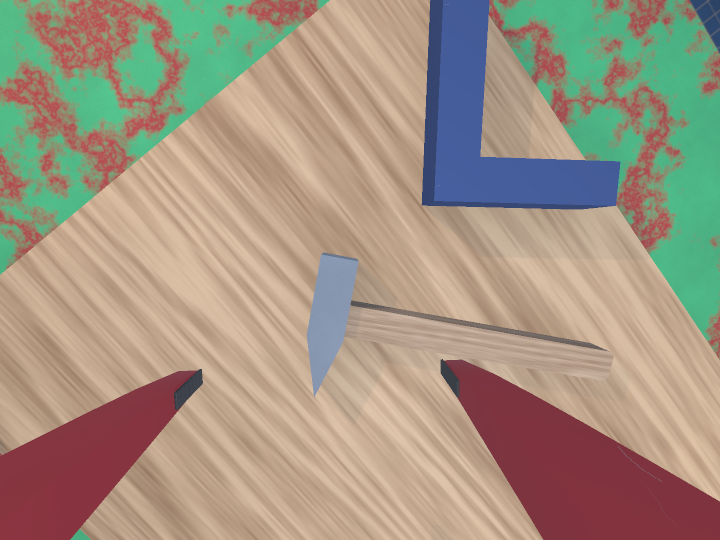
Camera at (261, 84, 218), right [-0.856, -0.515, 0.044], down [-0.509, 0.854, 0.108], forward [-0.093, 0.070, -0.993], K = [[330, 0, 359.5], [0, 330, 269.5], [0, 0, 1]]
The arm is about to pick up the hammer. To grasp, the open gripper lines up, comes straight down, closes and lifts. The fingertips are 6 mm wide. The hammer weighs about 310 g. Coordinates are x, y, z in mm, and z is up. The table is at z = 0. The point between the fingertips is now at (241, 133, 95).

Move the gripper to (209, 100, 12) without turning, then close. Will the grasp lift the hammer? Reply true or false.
false

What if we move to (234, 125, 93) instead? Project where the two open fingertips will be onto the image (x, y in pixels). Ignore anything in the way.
(232, 364) and (465, 355)

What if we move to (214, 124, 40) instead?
(298, 342) and (461, 336)

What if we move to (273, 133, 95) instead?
(126, 335) and (372, 326)

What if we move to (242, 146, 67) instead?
(214, 371) and (407, 363)

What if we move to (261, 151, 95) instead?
(134, 390) and (374, 380)

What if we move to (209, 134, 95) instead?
(276, 418) and (506, 407)
